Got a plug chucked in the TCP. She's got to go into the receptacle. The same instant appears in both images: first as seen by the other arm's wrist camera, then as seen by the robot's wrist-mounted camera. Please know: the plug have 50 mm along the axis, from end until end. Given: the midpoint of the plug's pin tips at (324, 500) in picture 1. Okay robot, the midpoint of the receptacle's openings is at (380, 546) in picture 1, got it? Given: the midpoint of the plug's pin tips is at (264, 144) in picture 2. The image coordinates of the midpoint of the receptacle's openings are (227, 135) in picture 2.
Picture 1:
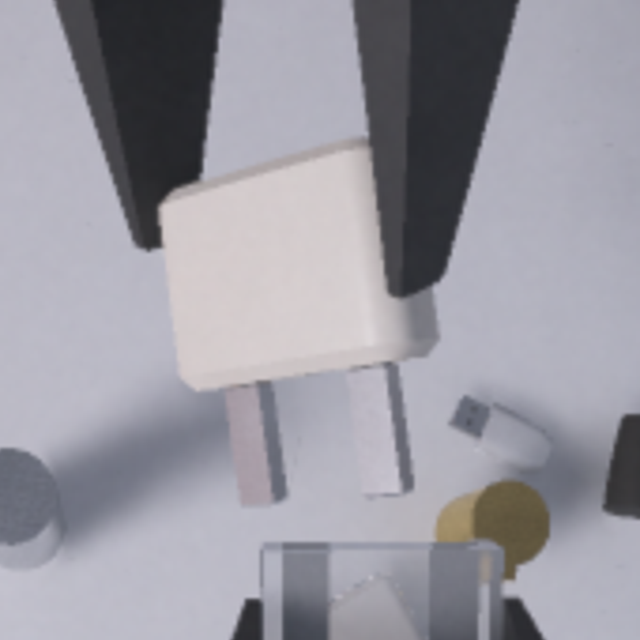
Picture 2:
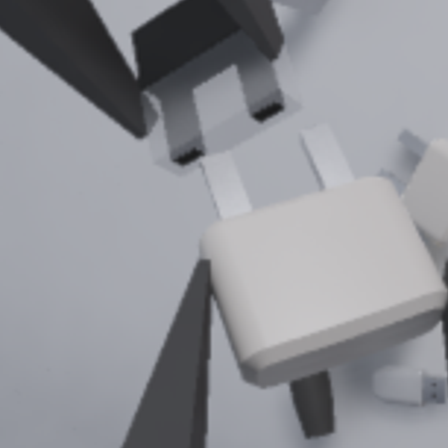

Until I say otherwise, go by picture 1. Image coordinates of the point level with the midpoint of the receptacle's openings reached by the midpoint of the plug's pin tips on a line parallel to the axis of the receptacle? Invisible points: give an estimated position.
(324, 546)
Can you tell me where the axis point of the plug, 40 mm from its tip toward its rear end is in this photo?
(287, 231)
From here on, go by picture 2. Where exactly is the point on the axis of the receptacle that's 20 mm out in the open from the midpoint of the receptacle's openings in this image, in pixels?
(246, 215)
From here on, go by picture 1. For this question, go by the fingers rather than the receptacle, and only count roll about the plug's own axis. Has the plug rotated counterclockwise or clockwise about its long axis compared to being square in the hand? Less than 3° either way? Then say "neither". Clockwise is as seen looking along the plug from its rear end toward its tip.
neither
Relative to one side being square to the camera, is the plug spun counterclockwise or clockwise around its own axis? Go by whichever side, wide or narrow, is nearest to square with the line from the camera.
clockwise
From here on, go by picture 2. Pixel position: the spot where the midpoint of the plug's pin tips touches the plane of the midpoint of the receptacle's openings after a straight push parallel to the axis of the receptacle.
(257, 118)
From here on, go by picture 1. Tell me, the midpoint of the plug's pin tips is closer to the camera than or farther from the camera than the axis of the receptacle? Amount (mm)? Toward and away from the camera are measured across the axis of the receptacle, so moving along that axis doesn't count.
closer, 0.6 mm
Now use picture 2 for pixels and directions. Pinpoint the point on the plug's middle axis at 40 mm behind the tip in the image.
(332, 305)
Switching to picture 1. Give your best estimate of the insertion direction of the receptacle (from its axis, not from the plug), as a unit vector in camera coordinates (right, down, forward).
[0.00, 1.00, -0.05]
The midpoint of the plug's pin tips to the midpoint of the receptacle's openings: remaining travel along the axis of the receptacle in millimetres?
6.8 mm
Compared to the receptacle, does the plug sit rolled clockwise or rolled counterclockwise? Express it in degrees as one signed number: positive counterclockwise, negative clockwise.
-34.4
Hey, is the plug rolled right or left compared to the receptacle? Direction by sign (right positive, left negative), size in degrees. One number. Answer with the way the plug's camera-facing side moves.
-34.4
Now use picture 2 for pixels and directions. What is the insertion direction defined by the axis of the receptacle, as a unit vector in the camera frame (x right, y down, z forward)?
[-0.24, -0.78, 0.57]
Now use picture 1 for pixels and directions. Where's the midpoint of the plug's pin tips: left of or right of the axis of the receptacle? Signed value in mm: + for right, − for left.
-8.2
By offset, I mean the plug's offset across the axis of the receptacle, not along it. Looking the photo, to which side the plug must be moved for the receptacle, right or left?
Right
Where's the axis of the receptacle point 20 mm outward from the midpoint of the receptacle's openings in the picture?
(380, 410)
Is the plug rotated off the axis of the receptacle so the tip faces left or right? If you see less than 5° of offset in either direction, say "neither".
right
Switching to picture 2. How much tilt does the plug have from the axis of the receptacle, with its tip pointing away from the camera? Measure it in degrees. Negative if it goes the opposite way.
4.7
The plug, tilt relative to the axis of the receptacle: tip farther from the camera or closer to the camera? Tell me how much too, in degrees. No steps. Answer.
farther, 4.7°
